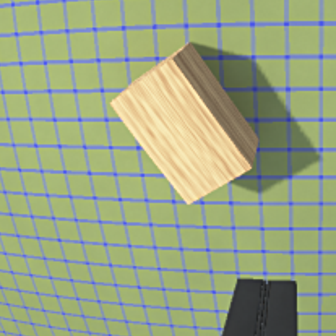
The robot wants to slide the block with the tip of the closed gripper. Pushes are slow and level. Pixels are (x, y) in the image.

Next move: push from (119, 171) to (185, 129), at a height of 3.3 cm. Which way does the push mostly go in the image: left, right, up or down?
right

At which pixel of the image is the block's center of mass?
(188, 122)

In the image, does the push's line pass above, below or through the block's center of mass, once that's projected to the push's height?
Through it

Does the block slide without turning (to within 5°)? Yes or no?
Yes
